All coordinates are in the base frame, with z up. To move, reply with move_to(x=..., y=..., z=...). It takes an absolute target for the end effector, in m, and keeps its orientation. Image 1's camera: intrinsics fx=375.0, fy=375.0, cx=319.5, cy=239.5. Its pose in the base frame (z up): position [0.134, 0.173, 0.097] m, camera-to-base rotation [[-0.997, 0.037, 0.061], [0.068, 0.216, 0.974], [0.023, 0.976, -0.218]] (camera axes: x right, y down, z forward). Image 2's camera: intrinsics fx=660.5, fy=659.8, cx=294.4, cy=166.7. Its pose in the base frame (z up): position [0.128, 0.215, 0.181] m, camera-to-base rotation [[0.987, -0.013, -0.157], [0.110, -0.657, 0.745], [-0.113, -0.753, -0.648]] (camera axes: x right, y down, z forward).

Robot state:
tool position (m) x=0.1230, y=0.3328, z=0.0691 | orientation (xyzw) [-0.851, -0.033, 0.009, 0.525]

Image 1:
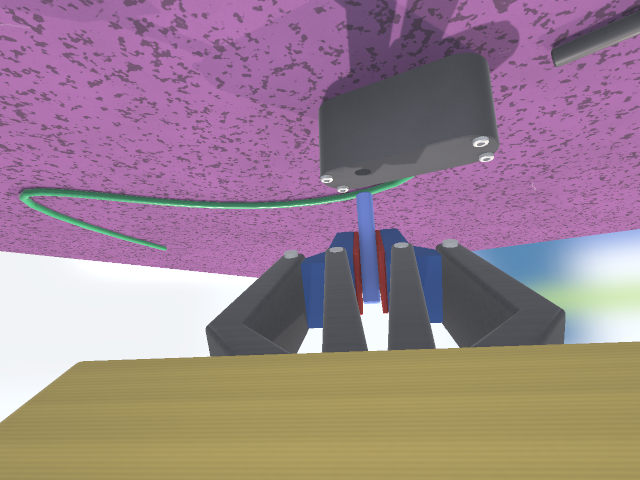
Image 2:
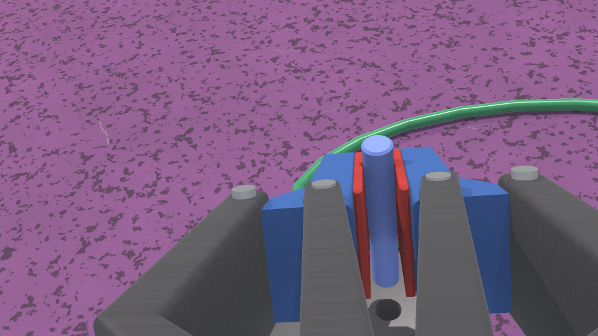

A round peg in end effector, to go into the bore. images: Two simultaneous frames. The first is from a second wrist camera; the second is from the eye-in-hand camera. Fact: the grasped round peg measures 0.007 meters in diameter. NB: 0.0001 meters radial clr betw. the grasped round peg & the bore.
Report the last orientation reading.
[-0.851, -0.033, 0.009, 0.525]
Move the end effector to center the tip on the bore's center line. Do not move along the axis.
move_to(x=0.1233, y=0.3291, z=0.0691)
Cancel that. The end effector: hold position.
move_to(x=0.1230, y=0.3328, z=0.0691)
